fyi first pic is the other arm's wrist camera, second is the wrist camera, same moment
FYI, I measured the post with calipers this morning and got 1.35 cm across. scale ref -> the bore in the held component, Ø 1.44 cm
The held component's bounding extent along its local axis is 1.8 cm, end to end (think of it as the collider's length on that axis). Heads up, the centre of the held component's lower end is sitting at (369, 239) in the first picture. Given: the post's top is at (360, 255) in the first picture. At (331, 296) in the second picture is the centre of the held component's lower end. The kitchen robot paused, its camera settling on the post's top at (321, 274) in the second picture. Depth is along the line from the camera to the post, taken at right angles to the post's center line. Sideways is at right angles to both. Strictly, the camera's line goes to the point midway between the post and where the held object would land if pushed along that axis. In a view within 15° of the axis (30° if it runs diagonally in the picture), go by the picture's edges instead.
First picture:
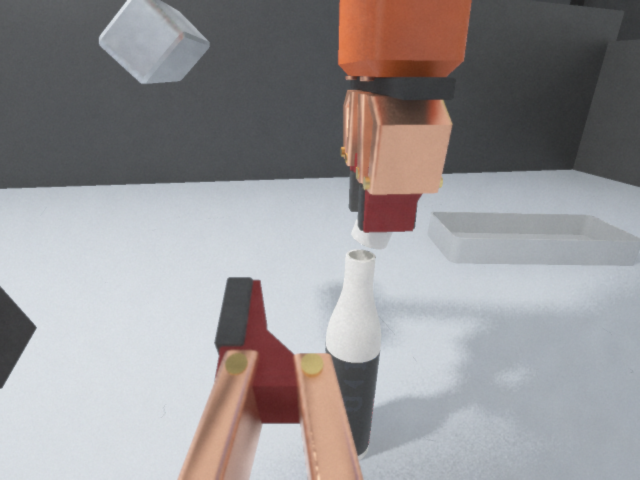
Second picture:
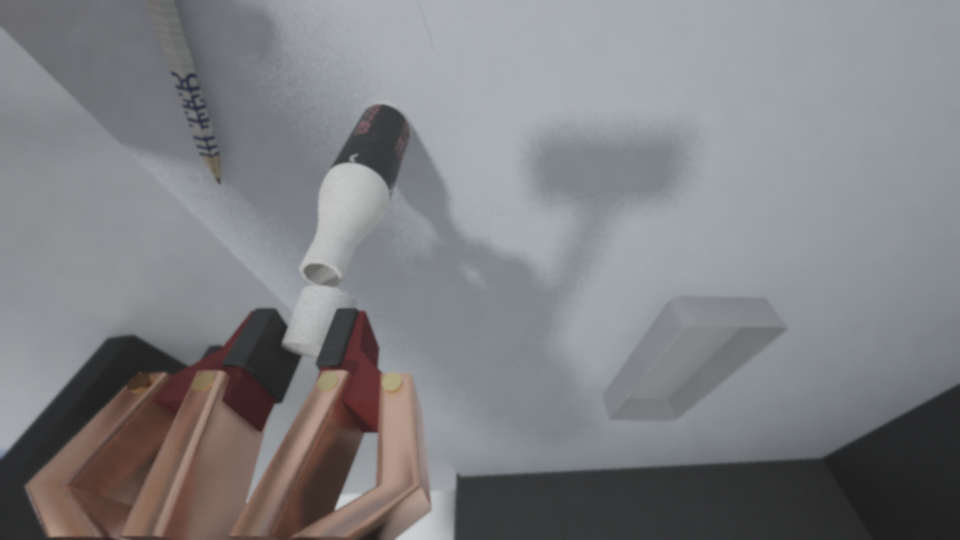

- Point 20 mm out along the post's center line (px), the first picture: (364, 213)
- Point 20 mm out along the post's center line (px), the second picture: (298, 325)
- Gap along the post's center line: 6 mm
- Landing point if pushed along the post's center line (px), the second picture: (336, 282)
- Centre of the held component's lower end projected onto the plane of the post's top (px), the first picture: (367, 251)
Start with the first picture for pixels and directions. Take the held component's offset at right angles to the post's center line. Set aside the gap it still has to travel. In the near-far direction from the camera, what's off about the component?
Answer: It's too far from the camera.
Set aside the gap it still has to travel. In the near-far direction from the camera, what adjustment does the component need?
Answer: Move it nearer the camera.
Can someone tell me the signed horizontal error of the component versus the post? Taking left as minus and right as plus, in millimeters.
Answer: +3 mm
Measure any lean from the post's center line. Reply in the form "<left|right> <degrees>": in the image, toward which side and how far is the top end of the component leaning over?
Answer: right 15
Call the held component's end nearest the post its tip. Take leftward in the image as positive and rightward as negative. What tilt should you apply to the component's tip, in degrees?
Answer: -15°
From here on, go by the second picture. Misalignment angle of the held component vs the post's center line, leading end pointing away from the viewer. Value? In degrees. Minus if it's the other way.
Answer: -15
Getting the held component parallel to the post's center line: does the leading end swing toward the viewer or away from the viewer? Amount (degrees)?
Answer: Away, 15 degrees
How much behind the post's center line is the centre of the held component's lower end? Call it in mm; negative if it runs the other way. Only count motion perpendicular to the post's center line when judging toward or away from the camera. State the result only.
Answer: 1
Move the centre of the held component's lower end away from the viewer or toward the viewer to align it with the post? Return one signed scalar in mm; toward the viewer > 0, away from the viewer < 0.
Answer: 1
